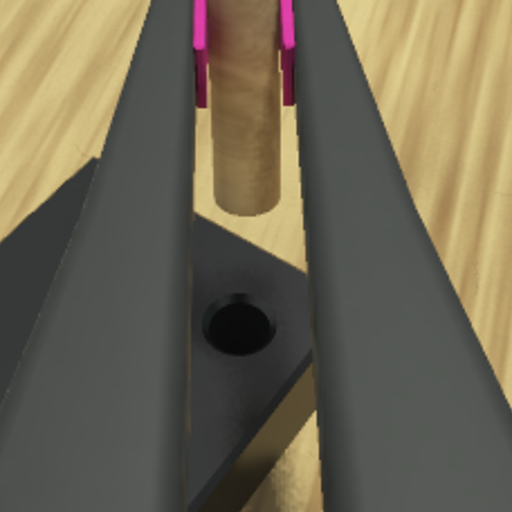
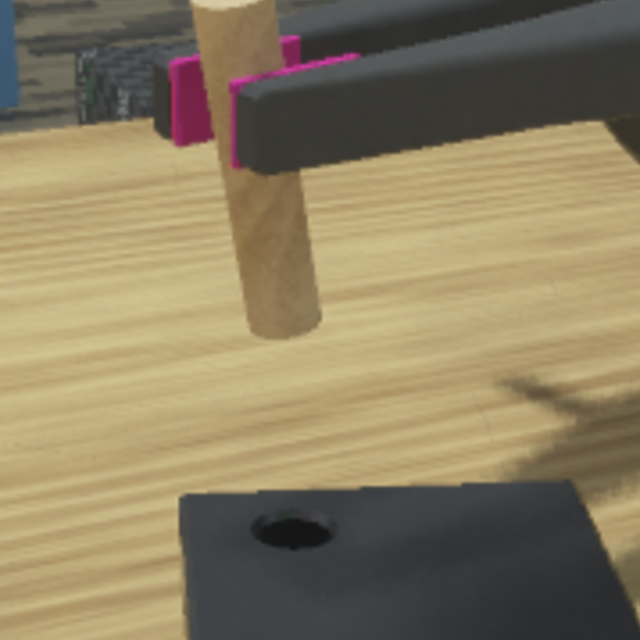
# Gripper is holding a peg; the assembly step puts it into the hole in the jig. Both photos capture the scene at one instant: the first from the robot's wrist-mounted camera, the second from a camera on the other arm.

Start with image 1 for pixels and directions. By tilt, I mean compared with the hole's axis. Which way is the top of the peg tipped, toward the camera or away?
away
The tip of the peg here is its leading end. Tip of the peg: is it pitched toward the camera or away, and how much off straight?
Toward, 11°
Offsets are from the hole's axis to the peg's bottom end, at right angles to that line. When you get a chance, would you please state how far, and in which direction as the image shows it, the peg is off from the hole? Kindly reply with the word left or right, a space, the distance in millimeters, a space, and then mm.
right 1.9 mm
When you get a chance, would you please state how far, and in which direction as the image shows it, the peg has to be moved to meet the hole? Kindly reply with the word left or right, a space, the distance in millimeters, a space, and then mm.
left 1.9 mm
